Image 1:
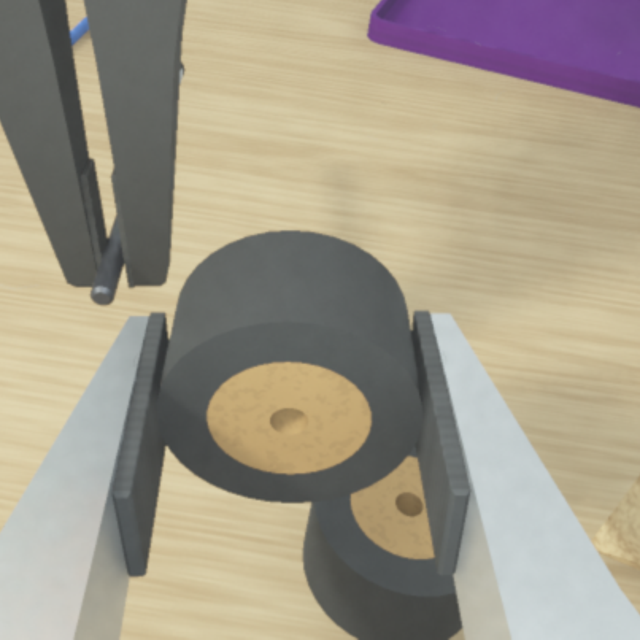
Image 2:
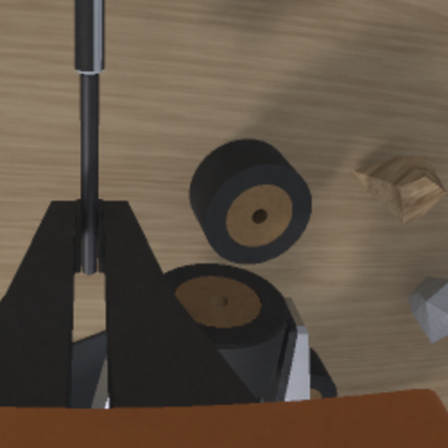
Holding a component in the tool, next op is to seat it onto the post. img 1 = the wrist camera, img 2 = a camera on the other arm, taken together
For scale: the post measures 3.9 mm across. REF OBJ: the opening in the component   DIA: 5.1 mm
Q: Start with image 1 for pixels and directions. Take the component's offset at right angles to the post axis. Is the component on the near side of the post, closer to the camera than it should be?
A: Yes
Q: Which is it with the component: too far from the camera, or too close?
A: Too close to the camera, 7.4 mm.
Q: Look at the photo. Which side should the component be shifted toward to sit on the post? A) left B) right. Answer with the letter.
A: A
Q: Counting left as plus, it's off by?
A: -29.5 mm
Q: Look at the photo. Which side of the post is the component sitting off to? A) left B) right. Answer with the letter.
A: B
